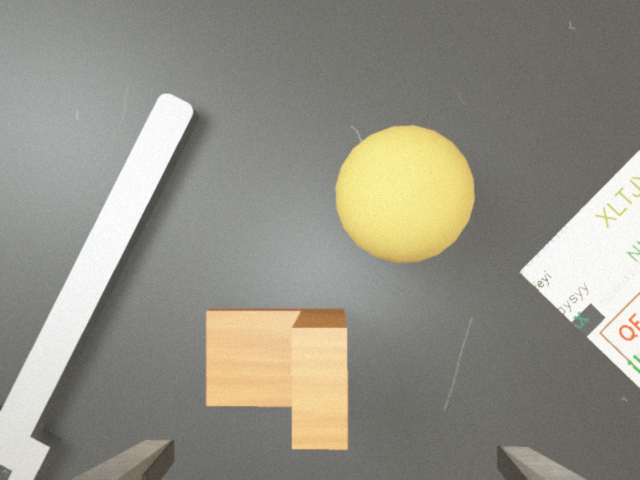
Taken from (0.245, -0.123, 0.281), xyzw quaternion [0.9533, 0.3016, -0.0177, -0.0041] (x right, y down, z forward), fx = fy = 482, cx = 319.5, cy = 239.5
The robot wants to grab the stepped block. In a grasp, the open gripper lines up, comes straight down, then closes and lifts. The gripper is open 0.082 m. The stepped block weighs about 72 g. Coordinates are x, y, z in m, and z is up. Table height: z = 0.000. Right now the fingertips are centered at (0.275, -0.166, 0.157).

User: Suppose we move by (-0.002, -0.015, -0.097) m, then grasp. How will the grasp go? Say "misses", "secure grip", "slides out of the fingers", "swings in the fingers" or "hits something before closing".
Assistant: secure grip

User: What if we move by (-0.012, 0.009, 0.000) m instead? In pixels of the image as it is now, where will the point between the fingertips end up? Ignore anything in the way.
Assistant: (314, 398)

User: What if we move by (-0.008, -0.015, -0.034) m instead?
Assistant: (286, 432)

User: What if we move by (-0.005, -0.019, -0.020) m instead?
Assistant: (285, 467)
